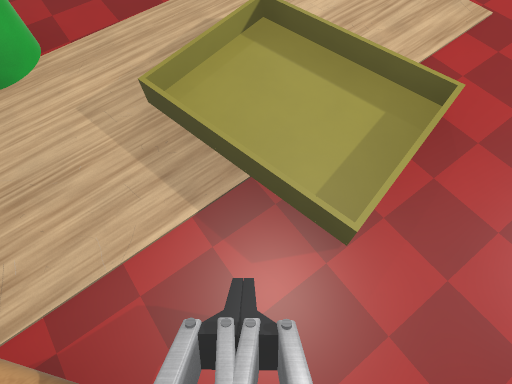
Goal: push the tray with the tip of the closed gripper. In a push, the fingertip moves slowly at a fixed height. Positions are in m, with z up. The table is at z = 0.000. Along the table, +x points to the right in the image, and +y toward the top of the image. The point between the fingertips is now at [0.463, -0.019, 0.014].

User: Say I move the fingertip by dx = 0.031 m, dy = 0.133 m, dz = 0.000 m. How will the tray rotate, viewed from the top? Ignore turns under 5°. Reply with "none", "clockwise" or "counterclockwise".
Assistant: none

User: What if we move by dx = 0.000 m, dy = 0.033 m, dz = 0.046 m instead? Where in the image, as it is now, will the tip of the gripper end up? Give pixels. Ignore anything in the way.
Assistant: [239, 199]

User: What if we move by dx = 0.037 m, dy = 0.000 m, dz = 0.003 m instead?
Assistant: [314, 292]
